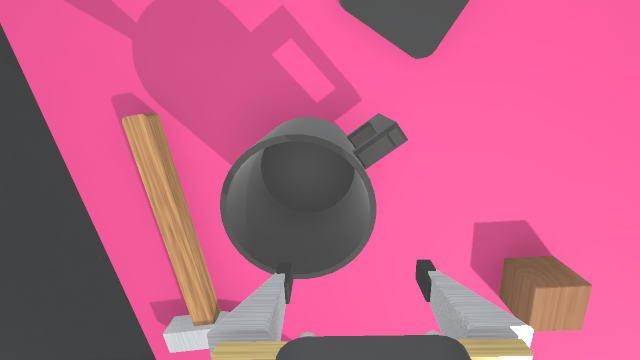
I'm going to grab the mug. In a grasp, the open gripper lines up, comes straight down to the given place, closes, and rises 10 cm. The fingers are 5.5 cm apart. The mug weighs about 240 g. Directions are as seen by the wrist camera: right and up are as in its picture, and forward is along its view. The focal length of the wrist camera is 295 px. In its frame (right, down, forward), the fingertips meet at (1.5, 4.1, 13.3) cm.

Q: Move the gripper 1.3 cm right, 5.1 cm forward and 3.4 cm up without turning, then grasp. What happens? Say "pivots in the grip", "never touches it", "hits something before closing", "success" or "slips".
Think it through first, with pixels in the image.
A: Open fingertips: (320, 191) and (409, 189)
Their height above the table: 6.2 cm
Way in: clear.
The fingers overlap it by 2.9 cm from their tips.
Width at the pads: 0.3 cm
Once gripped, the pads press on it head-on.
Weight: about 240 g
Center of mass: (311, 177), 3.5 cm horizontally from the middle of where it's gripped
The pads can hold that.
Answer: success

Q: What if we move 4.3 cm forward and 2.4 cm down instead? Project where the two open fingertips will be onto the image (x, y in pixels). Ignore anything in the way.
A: (299, 288) and (392, 287)

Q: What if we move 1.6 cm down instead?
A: (292, 307) and (415, 305)

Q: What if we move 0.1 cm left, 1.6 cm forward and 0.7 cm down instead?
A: (293, 276) and (402, 274)
